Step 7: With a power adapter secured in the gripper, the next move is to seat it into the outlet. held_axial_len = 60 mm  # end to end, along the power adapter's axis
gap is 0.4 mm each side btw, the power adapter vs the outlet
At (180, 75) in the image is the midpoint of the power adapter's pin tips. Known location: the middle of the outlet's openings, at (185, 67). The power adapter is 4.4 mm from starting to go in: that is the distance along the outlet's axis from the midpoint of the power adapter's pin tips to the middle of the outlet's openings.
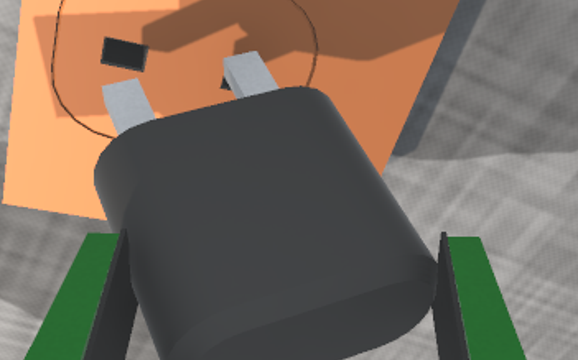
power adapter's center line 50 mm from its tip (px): (287, 284)
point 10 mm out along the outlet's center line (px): (185, 97)
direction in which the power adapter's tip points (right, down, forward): [-0.39, -0.74, 0.55]
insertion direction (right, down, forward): [-0.10, -0.69, 0.72]
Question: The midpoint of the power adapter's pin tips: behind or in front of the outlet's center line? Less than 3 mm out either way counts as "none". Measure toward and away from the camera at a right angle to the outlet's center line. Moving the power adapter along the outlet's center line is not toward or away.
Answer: none
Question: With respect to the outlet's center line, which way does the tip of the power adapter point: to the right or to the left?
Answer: left
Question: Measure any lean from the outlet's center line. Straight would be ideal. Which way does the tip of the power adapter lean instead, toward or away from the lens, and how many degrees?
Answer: Toward the lens, 7°
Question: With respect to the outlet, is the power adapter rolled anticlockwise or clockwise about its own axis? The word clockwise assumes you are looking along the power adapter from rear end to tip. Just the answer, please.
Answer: anticlockwise
